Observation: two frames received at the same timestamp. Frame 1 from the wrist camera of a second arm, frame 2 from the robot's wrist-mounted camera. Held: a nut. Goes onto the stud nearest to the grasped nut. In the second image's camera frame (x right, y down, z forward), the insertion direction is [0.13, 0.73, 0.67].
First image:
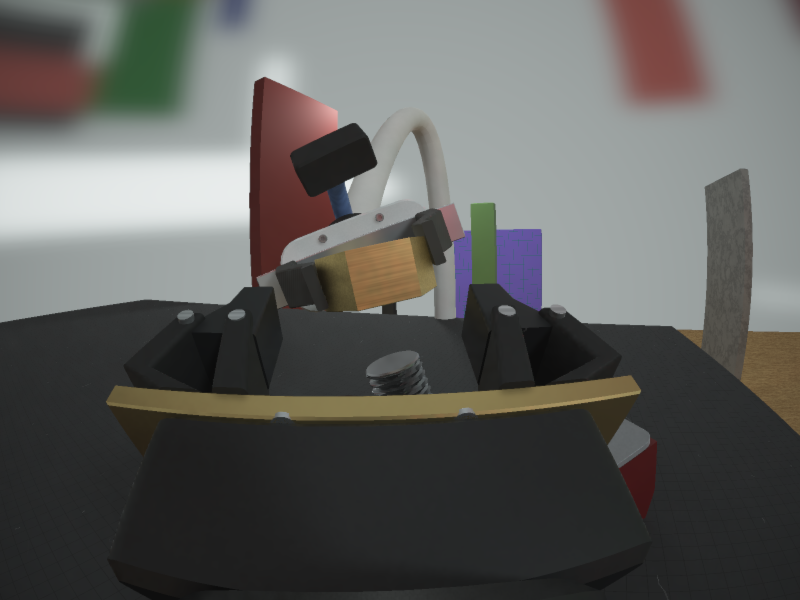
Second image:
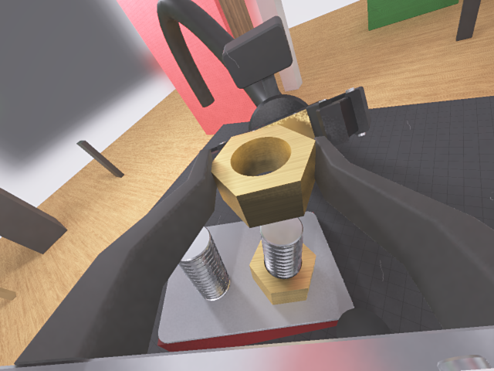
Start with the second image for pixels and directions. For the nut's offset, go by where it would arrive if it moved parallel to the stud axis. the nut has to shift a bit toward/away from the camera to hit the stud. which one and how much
toward, 2.7 mm
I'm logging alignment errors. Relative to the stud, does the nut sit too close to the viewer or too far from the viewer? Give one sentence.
It sits too far from the viewer.
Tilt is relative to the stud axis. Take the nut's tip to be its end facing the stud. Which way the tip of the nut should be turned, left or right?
It should be turned to the left.
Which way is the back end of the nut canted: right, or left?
It's canted left.
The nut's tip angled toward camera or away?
away
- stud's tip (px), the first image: [391, 362]
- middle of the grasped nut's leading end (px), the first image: [382, 299]
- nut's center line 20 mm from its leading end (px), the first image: [371, 248]
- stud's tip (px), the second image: [281, 226]
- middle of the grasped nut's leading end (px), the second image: [268, 189]
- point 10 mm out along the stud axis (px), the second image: [280, 215]
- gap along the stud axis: 26.1 mm
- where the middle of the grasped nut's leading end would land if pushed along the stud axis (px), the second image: [271, 223]
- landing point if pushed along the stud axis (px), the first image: [403, 360]
